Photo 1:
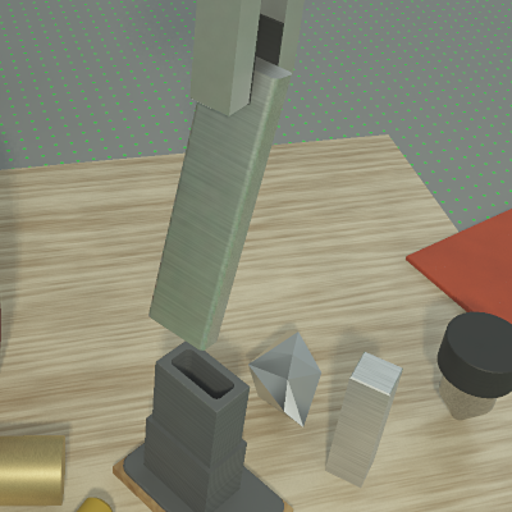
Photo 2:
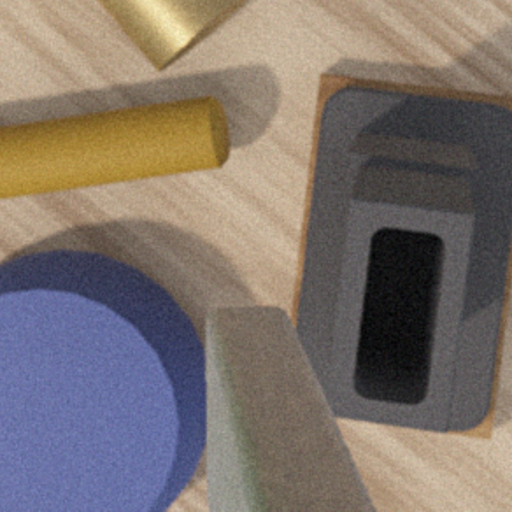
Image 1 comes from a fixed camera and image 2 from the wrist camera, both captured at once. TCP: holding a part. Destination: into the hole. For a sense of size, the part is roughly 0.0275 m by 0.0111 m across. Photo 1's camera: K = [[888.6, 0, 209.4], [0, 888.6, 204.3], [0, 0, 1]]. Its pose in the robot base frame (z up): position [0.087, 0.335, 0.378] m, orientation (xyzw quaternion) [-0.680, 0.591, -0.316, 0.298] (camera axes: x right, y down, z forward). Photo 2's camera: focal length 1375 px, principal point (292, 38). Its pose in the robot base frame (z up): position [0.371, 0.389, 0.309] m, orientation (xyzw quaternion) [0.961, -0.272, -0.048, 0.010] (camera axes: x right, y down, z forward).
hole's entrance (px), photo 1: (202, 373)
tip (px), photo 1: (182, 327)
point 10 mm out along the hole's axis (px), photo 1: (204, 357)
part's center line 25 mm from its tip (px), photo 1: (196, 274)
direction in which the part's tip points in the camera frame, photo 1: [-0.21, 0.85, 0.48]
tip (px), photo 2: (248, 408)
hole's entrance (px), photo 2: (399, 316)
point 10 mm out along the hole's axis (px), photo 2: (398, 332)
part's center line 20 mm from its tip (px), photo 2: (263, 464)
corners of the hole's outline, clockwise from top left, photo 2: (372, 224), (448, 234), (426, 407), (350, 396)
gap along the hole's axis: 4.51 cm
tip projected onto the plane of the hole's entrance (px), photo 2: (280, 323)
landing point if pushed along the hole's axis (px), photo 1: (176, 403)

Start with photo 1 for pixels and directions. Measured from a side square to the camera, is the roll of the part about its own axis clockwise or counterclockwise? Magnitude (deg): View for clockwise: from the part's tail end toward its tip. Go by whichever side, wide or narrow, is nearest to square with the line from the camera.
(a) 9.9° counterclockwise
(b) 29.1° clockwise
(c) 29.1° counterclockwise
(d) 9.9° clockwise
b

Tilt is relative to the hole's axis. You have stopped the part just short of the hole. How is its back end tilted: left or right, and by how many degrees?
Right, 7.5°

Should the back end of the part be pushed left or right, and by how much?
Left, 7.5°

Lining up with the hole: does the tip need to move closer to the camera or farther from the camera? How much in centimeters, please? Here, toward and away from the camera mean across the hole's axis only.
1.71 cm farther

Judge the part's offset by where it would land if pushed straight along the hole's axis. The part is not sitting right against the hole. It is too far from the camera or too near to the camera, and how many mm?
Too near to the camera, by 17.1 mm.

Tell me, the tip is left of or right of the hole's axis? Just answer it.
left

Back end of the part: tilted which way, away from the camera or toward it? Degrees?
Away from the camera, 9.4°

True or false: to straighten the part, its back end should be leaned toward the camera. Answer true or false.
true

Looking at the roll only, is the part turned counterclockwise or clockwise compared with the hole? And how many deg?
6.7° counterclockwise

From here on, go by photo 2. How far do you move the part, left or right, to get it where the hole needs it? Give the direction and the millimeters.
19.6 mm right

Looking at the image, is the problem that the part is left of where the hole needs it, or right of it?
It's left of it.
